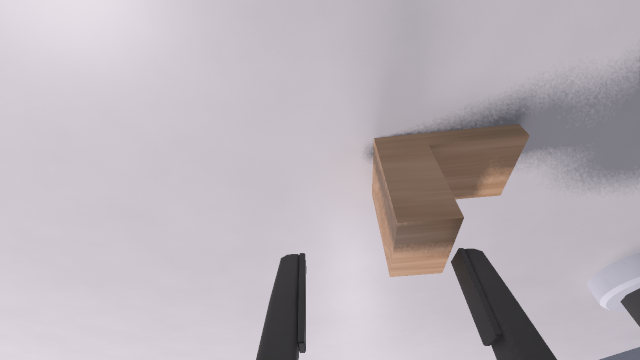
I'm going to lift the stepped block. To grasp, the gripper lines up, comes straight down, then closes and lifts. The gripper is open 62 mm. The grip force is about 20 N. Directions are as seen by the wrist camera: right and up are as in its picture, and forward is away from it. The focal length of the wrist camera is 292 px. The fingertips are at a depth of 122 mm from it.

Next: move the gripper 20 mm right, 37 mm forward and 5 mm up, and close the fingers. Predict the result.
It's held firmly, and lifts cleanly.

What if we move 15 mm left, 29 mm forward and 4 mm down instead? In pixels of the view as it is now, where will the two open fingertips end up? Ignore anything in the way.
(279, 251) and (398, 248)
